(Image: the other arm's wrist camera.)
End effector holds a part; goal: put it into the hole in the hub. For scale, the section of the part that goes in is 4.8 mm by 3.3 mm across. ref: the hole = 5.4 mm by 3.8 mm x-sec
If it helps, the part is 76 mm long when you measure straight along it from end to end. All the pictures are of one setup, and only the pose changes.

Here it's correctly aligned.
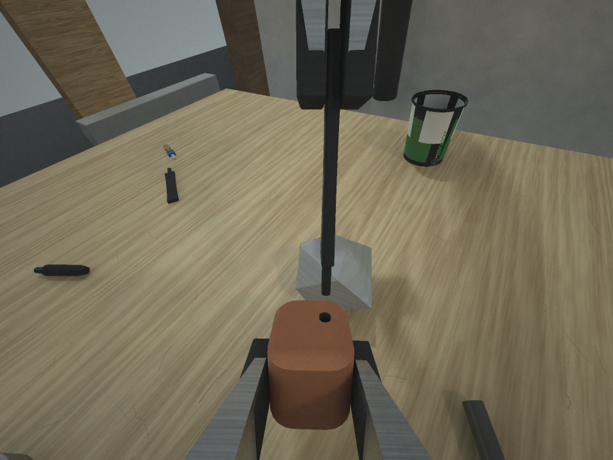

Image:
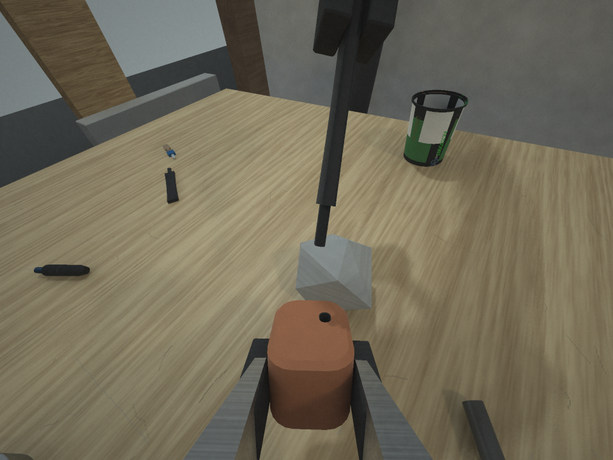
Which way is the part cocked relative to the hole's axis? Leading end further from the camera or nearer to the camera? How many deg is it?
nearer, 11°
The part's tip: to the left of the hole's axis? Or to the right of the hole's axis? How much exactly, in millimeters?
left, 3 mm
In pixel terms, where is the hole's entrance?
(325, 317)

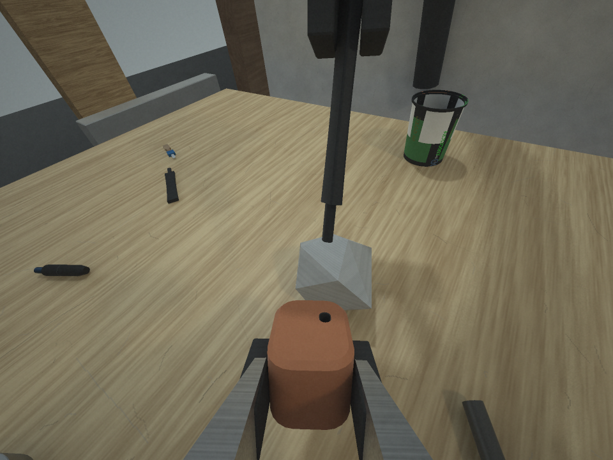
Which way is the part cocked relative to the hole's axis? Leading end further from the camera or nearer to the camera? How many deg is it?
nearer, 8°
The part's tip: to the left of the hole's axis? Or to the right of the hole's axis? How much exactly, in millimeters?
0 mm
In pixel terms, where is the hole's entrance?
(325, 317)

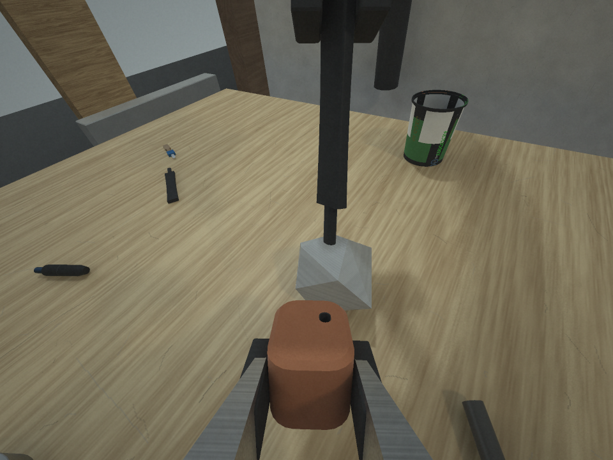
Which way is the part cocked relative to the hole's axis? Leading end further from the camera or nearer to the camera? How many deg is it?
0°
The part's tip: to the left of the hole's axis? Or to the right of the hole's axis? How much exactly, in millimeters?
right, 1 mm
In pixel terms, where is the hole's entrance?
(325, 317)
